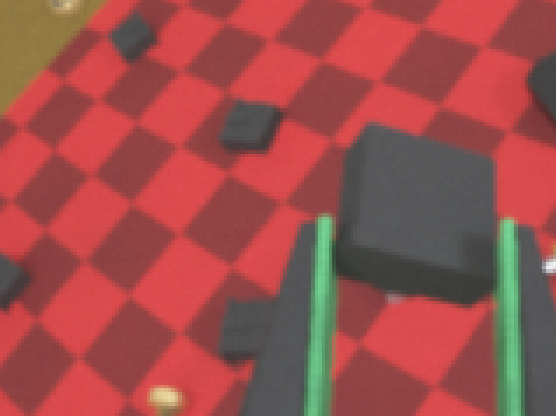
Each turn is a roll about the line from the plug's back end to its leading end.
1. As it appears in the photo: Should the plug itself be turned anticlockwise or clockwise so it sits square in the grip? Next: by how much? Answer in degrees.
25.2 degrees anticlockwise
